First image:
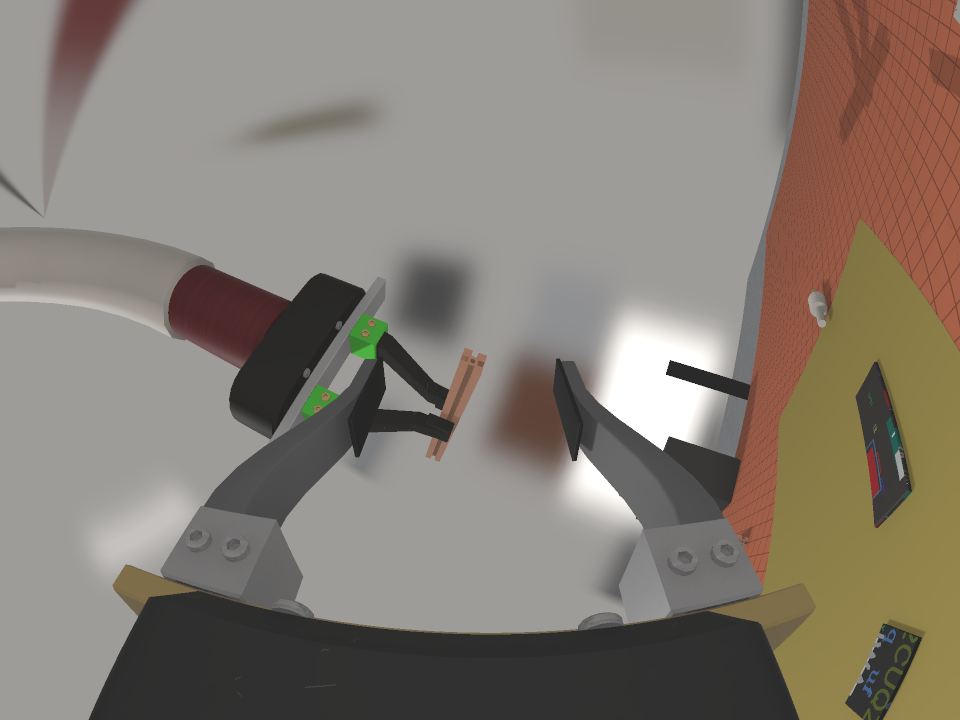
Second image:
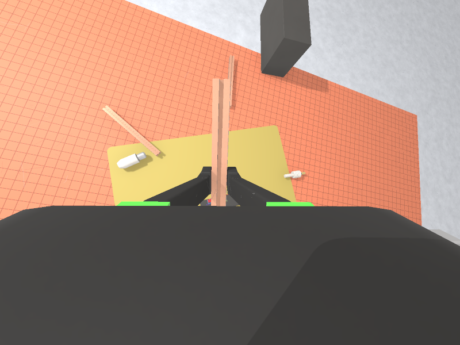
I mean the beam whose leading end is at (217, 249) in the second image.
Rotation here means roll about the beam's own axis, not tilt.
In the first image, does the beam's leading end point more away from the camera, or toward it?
Toward

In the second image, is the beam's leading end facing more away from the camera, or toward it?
Away

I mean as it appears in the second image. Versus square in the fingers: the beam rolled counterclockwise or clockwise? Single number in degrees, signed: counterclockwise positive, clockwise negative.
-4
